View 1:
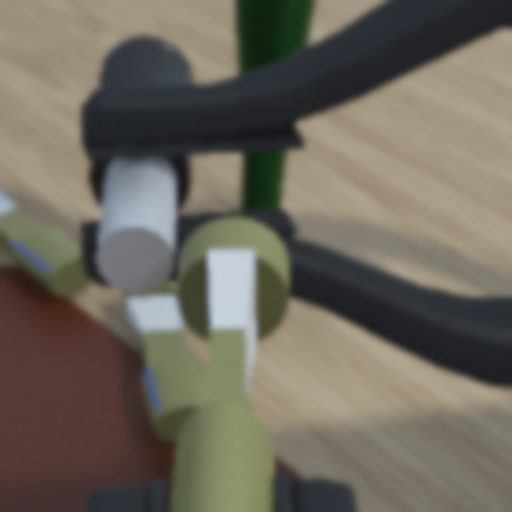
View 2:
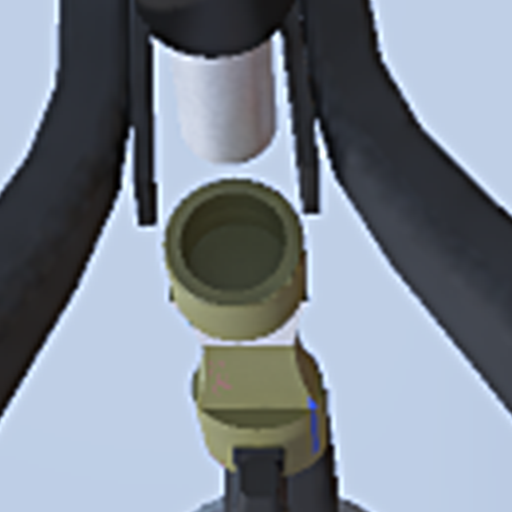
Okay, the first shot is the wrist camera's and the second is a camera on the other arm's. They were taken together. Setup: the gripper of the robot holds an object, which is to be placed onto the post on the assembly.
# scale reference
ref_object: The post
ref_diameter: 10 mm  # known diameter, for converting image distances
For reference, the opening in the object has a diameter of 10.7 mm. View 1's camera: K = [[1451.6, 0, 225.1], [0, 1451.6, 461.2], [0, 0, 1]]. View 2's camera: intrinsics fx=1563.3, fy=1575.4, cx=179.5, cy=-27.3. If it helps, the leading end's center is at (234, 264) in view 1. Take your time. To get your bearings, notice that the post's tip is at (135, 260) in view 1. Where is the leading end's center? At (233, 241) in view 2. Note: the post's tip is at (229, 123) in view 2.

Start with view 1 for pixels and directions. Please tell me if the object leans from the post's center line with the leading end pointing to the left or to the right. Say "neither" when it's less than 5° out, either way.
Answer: neither
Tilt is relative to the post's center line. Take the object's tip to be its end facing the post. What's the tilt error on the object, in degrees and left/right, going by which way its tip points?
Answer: 3° right
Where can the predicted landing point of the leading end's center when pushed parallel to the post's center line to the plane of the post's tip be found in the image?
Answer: (233, 260)
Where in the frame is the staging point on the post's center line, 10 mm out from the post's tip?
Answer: (133, 300)
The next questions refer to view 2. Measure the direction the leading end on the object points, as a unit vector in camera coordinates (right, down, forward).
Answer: [-0.10, -0.56, -0.82]
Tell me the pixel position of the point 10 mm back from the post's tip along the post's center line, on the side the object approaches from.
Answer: (234, 172)
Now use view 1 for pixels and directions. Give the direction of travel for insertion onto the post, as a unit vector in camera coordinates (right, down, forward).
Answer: [-0.02, -0.61, 0.79]
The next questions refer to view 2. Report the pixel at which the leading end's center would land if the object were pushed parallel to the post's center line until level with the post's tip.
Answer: (232, 235)
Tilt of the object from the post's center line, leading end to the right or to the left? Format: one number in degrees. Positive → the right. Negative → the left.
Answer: -1
